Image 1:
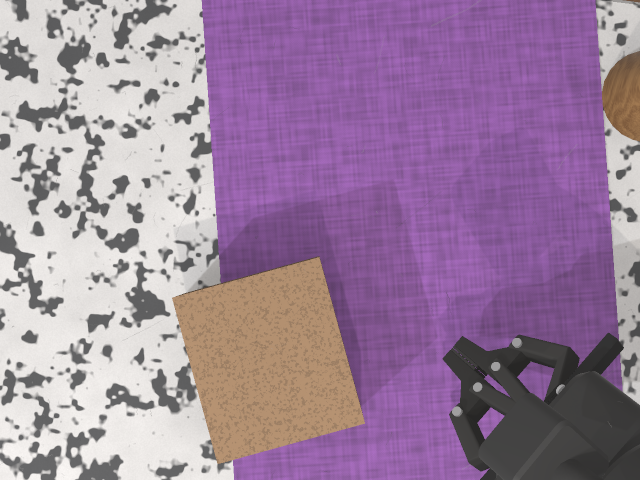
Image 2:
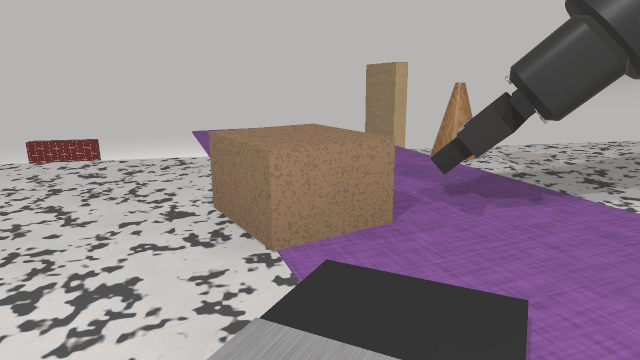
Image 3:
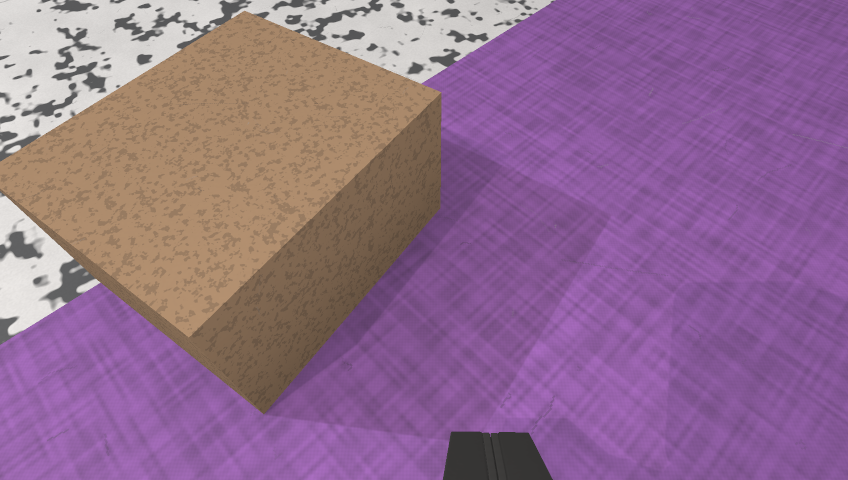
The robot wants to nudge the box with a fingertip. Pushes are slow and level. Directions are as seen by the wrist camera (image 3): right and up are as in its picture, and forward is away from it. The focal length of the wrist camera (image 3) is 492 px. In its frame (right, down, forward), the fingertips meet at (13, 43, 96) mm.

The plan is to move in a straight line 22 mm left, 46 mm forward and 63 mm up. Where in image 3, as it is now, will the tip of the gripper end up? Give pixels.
(390, 170)

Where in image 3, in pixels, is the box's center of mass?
(253, 193)

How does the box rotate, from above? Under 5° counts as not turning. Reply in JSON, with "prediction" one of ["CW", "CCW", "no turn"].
{"prediction": "CCW"}

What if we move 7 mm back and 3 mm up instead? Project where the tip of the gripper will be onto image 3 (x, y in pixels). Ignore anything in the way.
(494, 462)
